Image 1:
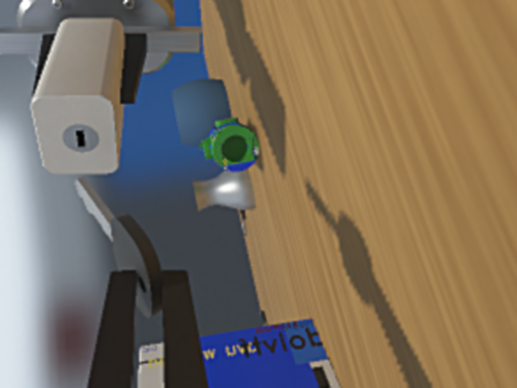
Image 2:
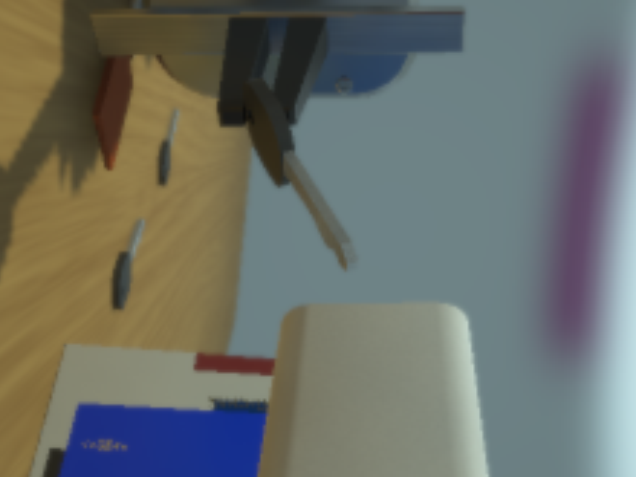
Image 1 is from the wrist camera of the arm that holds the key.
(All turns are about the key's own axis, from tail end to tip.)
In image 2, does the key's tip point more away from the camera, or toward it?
Toward

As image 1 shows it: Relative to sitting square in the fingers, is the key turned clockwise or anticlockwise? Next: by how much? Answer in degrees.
3° anticlockwise

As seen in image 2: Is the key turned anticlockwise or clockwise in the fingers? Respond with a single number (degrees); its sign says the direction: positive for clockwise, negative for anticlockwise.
+3
